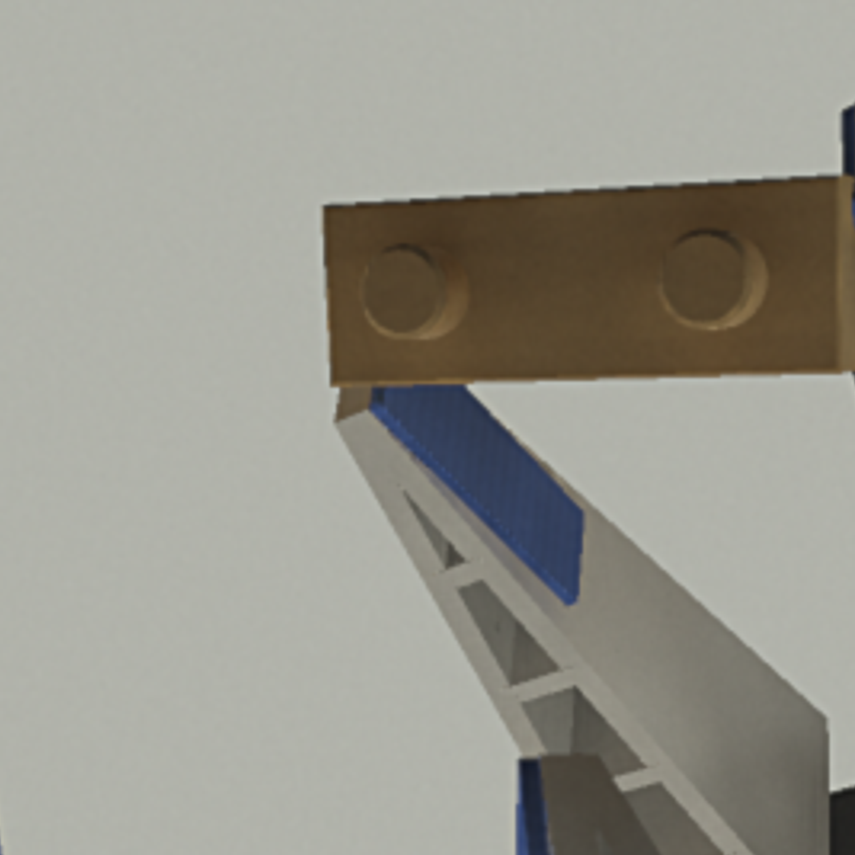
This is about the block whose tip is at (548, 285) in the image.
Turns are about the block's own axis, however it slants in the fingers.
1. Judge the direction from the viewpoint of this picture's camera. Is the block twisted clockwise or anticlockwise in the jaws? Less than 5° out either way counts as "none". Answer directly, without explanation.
Clockwise

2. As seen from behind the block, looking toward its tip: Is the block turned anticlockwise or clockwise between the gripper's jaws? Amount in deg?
Anticlockwise, 19°

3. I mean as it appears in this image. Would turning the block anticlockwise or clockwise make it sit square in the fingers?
Anticlockwise

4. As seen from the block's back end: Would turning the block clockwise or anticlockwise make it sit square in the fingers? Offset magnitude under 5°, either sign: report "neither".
Clockwise
